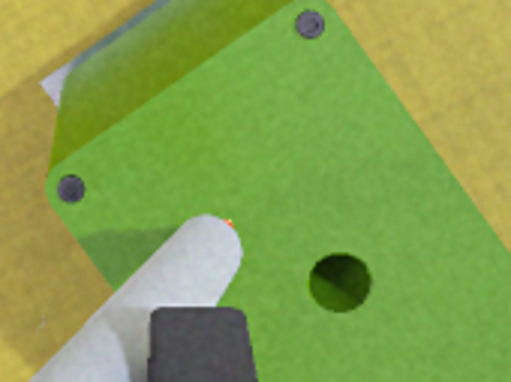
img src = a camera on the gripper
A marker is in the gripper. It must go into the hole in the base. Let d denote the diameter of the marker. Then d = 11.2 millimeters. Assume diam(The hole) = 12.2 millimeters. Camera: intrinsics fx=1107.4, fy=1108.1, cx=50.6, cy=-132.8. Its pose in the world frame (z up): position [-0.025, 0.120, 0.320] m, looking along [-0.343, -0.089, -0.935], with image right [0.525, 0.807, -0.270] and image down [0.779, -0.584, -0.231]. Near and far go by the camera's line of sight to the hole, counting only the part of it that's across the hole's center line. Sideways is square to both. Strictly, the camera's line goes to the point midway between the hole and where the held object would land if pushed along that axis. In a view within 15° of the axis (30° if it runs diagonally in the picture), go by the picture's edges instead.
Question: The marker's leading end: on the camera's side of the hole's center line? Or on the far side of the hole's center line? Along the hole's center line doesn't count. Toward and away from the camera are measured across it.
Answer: camera's side
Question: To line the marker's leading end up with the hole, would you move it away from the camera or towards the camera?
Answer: away
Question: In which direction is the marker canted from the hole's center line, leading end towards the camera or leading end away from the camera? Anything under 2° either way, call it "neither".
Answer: away
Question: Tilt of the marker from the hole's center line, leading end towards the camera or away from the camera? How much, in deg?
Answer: away, 15.8°
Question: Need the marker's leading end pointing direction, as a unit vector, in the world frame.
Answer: [-0.08, 0.08, -0.99]
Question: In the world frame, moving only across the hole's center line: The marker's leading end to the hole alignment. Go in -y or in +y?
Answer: +y
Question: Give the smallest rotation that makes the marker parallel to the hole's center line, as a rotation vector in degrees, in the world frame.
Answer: [-4, 18, 2]
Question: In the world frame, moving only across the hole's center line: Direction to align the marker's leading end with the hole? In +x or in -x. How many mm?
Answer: +x, 25.5 mm
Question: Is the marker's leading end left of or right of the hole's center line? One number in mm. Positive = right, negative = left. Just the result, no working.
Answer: -15.9
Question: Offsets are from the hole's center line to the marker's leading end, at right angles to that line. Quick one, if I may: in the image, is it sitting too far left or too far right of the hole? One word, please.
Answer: left
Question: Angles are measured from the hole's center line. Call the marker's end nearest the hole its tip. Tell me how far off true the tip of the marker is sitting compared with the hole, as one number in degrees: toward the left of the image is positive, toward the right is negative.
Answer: -9.1°
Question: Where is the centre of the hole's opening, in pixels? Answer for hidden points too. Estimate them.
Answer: (340, 284)
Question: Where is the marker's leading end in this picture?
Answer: (228, 222)
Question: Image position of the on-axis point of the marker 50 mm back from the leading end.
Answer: (179, 285)
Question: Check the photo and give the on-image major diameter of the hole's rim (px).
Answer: 62 px
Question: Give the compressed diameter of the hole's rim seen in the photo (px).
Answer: 59 px
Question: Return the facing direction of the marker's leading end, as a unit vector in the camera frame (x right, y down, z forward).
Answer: [0.29, 0.12, 0.95]
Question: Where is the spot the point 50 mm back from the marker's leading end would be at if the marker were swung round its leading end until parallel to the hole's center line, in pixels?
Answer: (266, 362)
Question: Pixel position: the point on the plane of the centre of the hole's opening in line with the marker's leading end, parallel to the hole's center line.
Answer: (222, 198)
